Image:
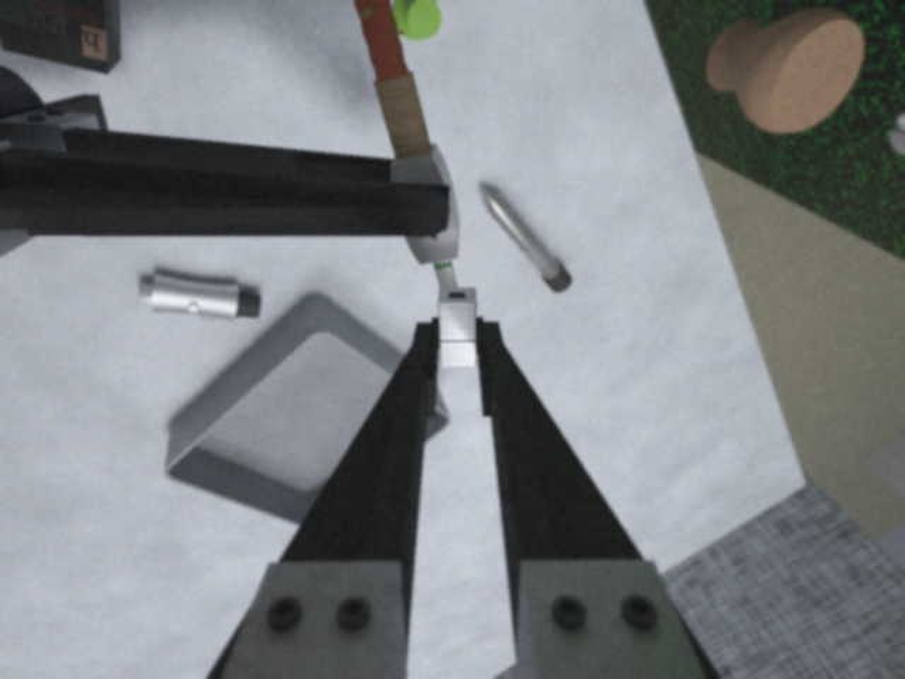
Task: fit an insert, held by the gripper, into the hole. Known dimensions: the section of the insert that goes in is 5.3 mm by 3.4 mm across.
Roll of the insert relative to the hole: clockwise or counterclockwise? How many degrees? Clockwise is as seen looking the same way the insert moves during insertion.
Can't tell exactly from this view: somewhere between 9.0° clockwise and 28.0° counterclockwise. I'd look again from closer, or from another side.

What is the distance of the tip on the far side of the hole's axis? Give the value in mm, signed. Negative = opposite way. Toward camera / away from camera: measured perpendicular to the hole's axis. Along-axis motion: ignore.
-3.2

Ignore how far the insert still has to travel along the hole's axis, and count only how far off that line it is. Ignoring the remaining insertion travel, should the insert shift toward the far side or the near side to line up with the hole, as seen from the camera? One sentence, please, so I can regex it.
It should shift toward the far side.

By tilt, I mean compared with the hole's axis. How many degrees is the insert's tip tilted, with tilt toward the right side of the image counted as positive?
11.9°

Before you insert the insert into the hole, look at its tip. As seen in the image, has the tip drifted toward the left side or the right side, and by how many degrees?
The right side, 11.9 degrees

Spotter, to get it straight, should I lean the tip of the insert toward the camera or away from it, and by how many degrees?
Toward the camera, 4.0°

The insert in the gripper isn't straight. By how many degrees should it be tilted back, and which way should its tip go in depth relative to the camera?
4.0°, tip toward the camera
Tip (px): (449, 288)
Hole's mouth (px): (457, 295)
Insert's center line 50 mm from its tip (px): (402, 113)
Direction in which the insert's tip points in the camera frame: [0.22, 0.77, 0.59]
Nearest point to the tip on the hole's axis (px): (457, 283)
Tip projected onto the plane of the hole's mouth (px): (450, 300)
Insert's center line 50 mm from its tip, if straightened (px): (446, 104)
